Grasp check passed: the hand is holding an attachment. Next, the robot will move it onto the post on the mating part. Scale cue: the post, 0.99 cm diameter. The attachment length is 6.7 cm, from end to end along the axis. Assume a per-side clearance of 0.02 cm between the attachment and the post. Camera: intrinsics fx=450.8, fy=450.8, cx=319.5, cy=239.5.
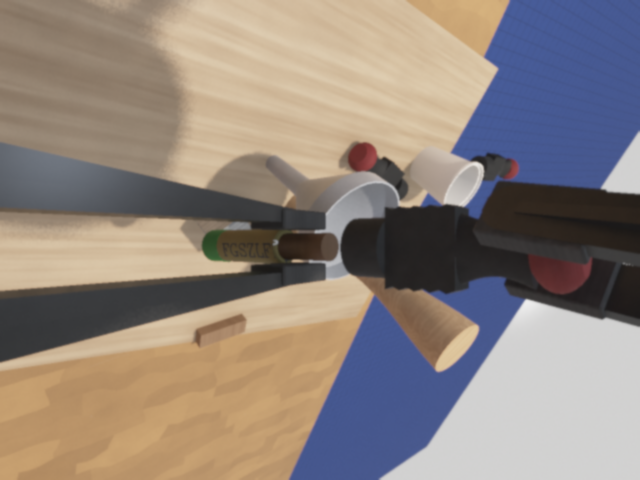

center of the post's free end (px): x=330, y=247
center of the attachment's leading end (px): x=357, y=247
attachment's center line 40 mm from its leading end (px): x=476, y=248
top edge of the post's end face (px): x=330, y=232
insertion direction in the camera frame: [-0.77, 0.00, 0.64]
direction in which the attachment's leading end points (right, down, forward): [-0.77, 0.00, 0.64]
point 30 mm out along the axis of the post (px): x=408, y=248
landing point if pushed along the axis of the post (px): x=333, y=247
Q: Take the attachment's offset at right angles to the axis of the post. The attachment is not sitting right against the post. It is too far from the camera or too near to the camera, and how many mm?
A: Too far from the camera, by 1.5 mm.
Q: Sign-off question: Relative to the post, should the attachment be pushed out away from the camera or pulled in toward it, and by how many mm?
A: In toward the camera, 1.5 mm
